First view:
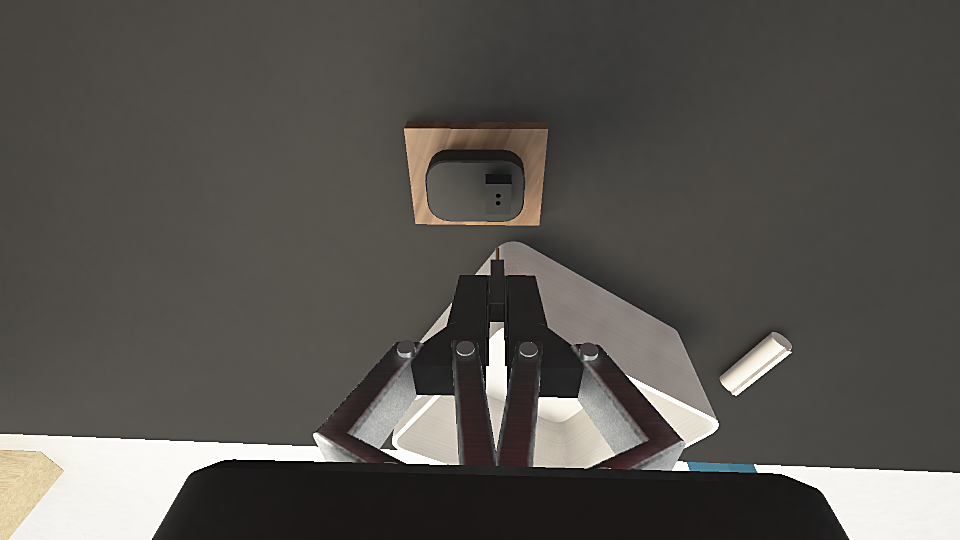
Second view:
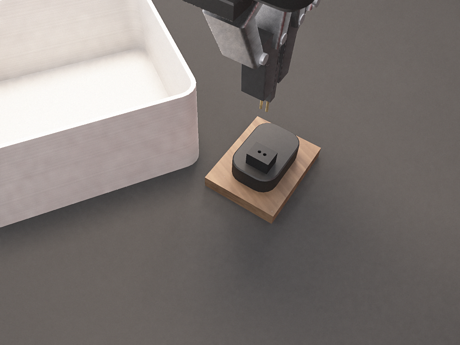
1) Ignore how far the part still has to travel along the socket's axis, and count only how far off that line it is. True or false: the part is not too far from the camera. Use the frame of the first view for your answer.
False
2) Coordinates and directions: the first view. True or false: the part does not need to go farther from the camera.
True
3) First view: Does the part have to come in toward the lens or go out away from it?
in
